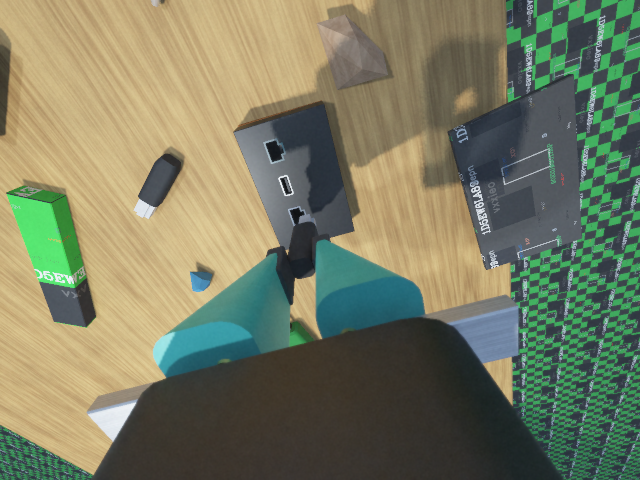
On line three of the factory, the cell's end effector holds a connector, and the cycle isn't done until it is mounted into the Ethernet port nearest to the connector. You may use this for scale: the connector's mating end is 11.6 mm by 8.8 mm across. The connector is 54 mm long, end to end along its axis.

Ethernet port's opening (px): (296, 216)
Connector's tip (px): (307, 222)
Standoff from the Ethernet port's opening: 14 mm
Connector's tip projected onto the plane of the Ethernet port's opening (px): (306, 213)
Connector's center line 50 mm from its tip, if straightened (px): (311, 267)

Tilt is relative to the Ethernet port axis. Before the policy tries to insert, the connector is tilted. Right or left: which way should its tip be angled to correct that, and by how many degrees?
Left, 5 degrees

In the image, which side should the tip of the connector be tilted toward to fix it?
Left

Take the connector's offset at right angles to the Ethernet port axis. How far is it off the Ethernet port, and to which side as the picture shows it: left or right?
7 mm to the right

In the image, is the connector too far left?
No

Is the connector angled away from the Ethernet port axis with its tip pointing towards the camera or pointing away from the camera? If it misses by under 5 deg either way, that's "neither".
neither

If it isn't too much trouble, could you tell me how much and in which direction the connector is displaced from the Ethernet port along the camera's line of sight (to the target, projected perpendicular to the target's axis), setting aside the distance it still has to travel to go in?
2 mm toward the camera
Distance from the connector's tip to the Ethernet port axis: 7 mm
